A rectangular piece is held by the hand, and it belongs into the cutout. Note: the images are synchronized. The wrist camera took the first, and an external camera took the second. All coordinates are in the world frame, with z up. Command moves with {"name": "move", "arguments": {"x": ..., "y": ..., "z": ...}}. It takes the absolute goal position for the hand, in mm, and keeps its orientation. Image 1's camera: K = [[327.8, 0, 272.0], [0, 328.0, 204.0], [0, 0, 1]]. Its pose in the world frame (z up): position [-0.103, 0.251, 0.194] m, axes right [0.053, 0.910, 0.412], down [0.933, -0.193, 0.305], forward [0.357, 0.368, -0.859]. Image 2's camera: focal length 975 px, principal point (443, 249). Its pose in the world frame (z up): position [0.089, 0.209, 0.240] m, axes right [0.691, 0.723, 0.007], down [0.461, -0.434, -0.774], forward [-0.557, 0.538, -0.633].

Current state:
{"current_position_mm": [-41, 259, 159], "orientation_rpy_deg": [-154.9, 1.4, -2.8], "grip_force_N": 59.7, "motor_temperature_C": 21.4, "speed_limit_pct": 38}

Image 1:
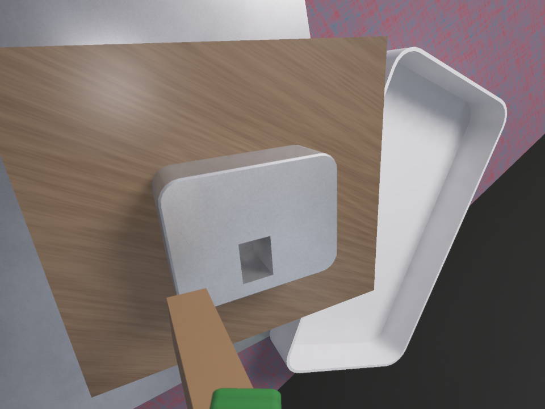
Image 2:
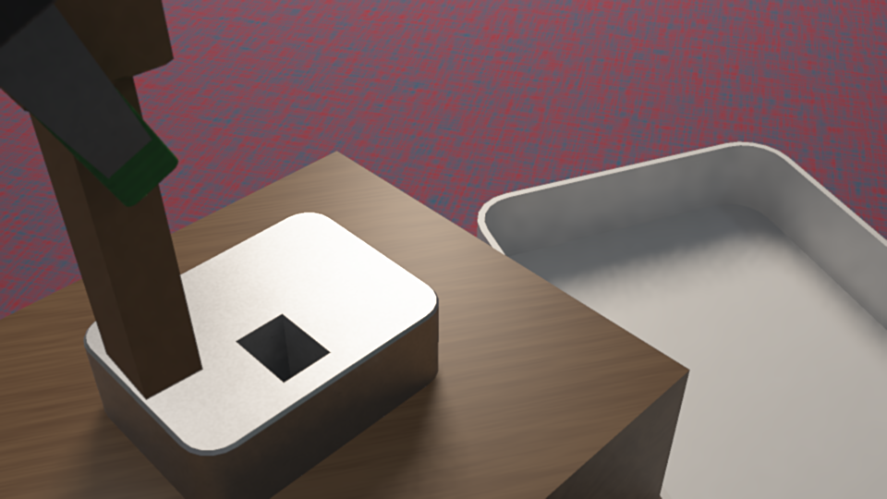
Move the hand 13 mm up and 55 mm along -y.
{"name": "move", "arguments": {"x": -41, "y": 204, "z": 172}}
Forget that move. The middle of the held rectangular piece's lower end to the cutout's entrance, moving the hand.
{"name": "move", "arguments": {"x": -43, "y": 288, "z": 143}}
